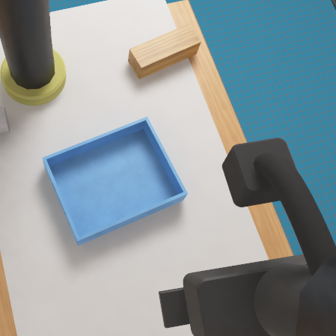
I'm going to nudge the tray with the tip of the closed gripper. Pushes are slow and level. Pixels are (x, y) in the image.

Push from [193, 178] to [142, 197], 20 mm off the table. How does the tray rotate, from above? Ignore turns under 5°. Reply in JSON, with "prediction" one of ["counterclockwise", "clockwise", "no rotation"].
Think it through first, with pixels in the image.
In the image, it goes mostly left.
The center of mass is at [113, 180].
The push's line passes below the center of mass.
Pushing left, below the center of mass, turns it clockwise.
Answer: {"prediction": "clockwise"}
